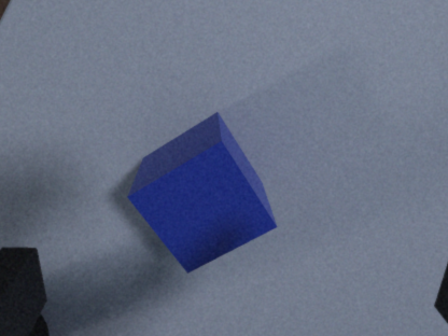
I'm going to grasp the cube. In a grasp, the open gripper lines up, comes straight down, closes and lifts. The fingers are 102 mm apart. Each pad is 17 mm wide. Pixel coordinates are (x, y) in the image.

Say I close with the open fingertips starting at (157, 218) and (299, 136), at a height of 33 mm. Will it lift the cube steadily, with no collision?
Yes
